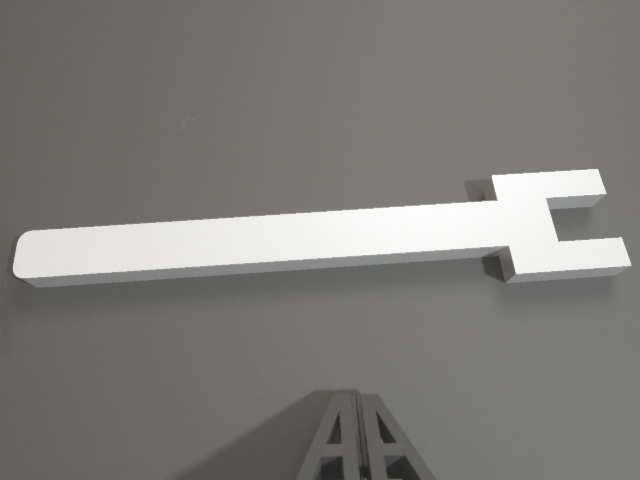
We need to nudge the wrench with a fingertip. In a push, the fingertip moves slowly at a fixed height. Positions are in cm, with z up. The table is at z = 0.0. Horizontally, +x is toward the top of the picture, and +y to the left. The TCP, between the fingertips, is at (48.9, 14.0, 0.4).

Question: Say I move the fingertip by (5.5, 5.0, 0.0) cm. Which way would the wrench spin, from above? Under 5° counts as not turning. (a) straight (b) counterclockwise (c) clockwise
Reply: c

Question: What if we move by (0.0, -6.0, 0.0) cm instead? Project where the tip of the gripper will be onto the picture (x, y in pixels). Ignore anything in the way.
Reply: (595, 400)
